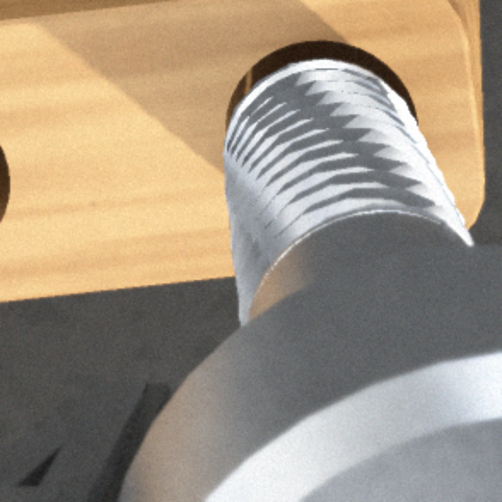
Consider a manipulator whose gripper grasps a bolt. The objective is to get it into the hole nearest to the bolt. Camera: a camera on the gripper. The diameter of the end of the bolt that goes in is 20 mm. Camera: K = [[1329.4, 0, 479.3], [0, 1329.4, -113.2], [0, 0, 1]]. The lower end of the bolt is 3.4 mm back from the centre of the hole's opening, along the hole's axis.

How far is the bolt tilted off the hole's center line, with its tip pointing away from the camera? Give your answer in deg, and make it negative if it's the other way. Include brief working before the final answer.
Tip at [318, 147]
50 mm back along its center line: [405, 431]
If it were straight, that would be at [237, 462]
The difference has a component of 54.7 px nearer to the camera
At about 13.25 px/mm, that's 54.7 / 13.25 = 4.1 mm
Its tail end leans asin(4.1 / 50) = 5° that way, so its tip points further from the camera
Final answer: +5

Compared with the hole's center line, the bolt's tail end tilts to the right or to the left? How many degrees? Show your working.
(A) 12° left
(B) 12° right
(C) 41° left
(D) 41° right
Tip at [318, 147]
50 mm back along its center line: [405, 431]
If it were straight, that would be at [237, 462]
The difference has a component of 155.3 px to the right
At about 15.01 px/mm, that's 155.3 / 15.01 = 10.3 mm
Its tail end leans asin(10.3 / 50) = 12° that way, so its tip points to the left
Final answer: B

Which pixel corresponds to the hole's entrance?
[322, 131]

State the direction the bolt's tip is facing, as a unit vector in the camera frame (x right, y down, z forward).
[-0.23, -0.20, 0.95]

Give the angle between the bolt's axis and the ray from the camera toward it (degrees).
23

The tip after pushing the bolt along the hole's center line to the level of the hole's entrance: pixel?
[322, 133]

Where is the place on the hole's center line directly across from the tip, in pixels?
[318, 145]

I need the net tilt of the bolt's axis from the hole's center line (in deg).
13
